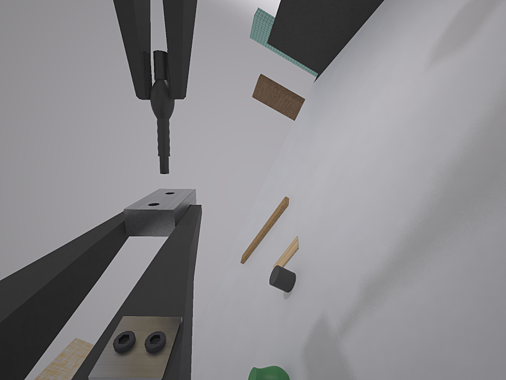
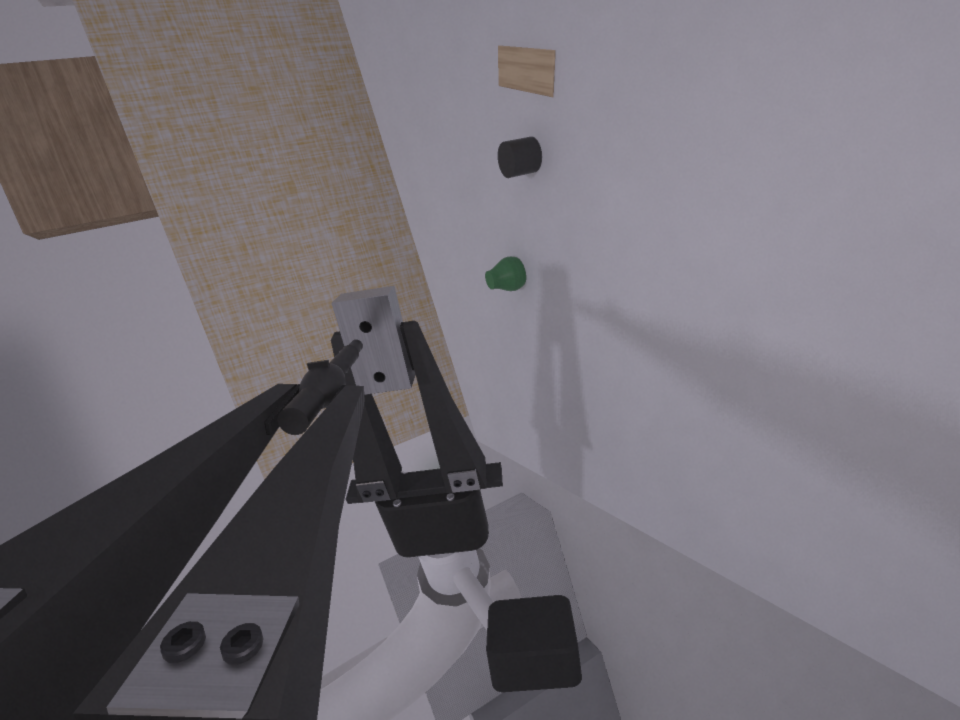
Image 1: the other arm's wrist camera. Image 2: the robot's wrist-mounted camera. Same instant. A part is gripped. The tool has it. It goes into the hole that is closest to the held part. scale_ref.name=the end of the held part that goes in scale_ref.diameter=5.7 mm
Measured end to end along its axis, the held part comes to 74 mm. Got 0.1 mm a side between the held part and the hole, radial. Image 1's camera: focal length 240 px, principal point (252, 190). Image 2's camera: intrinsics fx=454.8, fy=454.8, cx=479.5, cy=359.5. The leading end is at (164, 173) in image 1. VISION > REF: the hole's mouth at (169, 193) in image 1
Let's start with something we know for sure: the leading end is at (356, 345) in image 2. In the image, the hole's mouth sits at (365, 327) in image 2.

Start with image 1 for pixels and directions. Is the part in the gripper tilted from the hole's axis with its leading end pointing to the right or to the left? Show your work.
Leading end at (164, 173)
50 mm back along its center line: (162, 94)
If it were straight, that would be at (158, 93)
The difference has a component of 3.8 px to the right
At about 1.72 px/mm, that's 3.8 / 1.72 = 2.2 mm
Its tail end leans asin(2.2 / 50) = 3° that way, so its leading end points to the left
Final answer: Left
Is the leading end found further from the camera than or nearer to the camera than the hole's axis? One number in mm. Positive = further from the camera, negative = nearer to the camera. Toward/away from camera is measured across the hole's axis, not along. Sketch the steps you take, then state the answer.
Image 1: leading end at (164, 173), hole at (169, 193)
Image 2: leading end at (356, 345), hole at (365, 327)
Let g be the gap along the axis, d the offset away from image 1's camera, and s the offset to the right in image 1
s ≈ -2.5 mm
In image 1 it looks 13.2 mm out along the axis: 0.97 g + 0.23 d = 13.2
In image 2 it looks 1.4 mm across the axis (right is positive): -0.92 d + 0.4 s = 1.4
Solving: g = 14.2 mm, d = -2.6 mm
Final answer: -2.6
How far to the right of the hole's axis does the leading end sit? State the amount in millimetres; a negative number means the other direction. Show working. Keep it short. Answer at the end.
Leading end at (164, 173), hole at (169, 193)
Gap along the axis ≈ 14.2 mm
Pushed straight in, it lands at (166, 194)
Its miss has a component of 3.9 px to the left
Scale that way ≈ 1.55 px/mm
Offset = 3.9 / 1.55 = 2.5 mm
Final answer: -2.5
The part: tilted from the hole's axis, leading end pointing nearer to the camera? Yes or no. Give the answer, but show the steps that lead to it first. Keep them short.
If it were straight, the part would be seen about 81° from end-on
It's seen about 85° from end-on
Its tail end leans 85 - 81 = 4° further from the camera, so its leading end points nearer to the camera
Final answer: Yes
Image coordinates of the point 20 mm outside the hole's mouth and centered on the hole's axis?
(167, 164)
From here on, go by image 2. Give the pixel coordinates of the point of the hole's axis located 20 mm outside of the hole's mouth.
(354, 342)
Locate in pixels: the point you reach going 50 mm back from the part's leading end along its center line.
(319, 389)
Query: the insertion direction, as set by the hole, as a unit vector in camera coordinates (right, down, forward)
[0.01, -0.41, 0.91]
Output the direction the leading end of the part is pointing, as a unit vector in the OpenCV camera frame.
[0.01, -0.34, 0.94]
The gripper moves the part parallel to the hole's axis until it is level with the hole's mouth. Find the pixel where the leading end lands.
(364, 334)
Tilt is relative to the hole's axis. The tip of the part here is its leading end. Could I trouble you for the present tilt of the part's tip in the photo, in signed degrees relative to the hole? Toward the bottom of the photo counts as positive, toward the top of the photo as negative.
+4°
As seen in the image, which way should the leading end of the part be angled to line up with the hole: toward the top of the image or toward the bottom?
top
